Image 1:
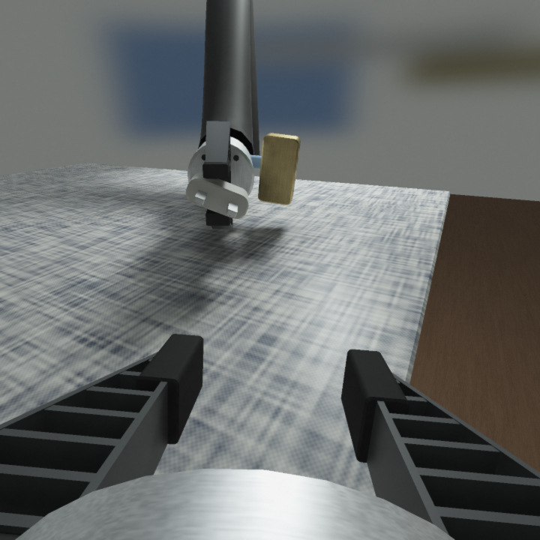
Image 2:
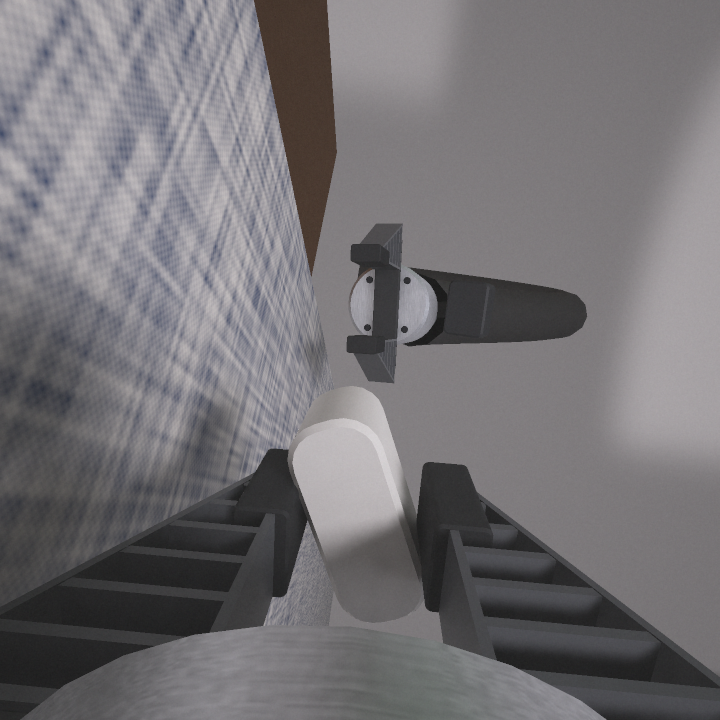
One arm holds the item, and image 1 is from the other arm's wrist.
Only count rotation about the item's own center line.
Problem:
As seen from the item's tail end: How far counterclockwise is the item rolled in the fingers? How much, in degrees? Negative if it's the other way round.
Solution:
21
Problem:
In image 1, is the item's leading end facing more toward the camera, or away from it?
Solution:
Toward
